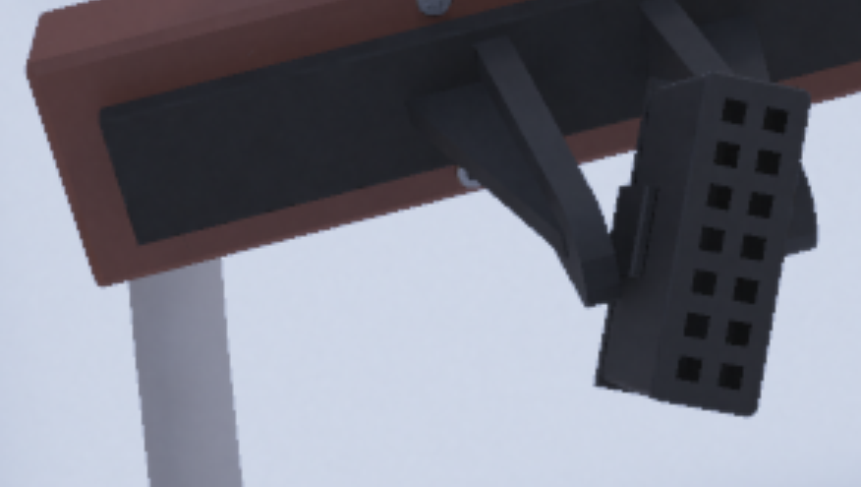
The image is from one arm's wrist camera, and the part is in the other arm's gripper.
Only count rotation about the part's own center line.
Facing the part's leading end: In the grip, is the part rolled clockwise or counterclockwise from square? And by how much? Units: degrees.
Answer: 25° clockwise
